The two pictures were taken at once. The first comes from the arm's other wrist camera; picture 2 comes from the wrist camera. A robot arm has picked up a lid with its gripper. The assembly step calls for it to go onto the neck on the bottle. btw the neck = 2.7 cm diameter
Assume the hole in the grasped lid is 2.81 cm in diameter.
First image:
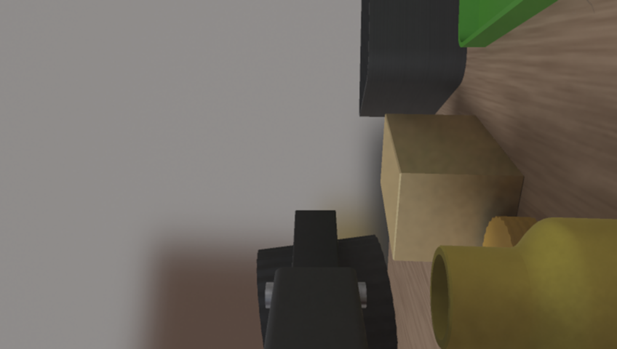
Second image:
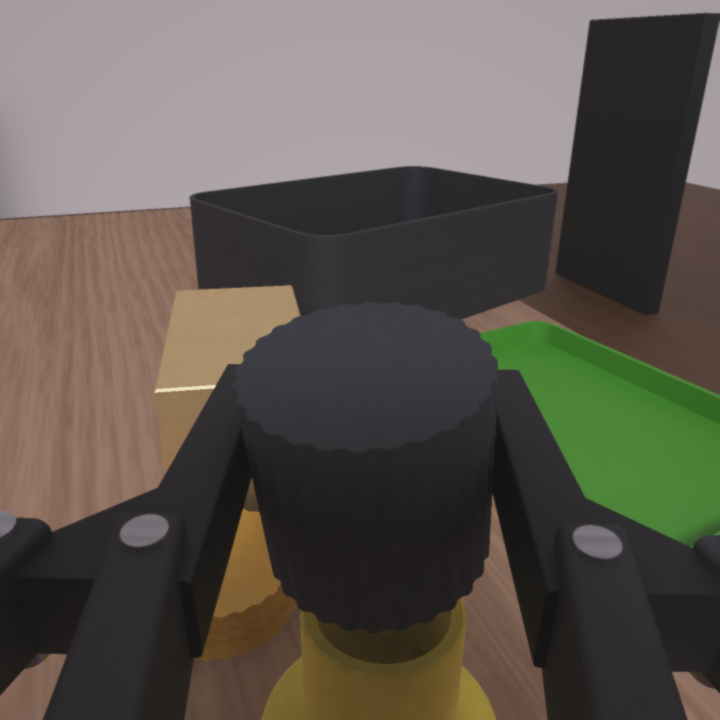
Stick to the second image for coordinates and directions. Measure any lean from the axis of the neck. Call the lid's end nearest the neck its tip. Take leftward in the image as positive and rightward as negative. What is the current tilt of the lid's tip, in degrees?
-4.2°
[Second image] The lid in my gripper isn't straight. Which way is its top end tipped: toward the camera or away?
Toward the camera.
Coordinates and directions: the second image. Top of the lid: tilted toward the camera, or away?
Toward
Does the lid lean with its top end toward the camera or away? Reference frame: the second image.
toward
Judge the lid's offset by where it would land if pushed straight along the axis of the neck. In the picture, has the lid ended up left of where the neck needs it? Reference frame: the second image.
Yes
